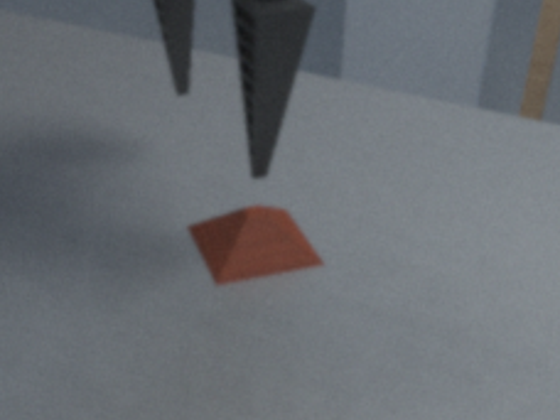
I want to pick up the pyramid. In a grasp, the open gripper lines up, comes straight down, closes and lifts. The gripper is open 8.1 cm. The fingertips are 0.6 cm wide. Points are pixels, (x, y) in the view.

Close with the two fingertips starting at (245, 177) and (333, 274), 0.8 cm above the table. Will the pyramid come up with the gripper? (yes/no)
no
